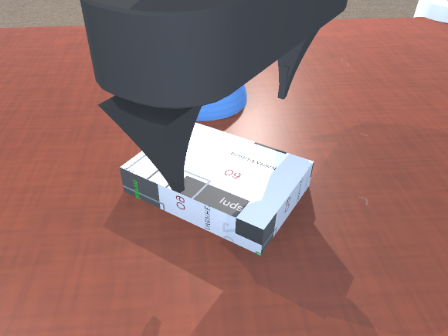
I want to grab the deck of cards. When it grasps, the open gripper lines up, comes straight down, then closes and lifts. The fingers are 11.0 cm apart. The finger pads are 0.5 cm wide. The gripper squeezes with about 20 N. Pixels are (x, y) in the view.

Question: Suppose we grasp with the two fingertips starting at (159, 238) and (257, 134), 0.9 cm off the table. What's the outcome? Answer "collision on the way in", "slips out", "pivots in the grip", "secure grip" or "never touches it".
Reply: secure grip
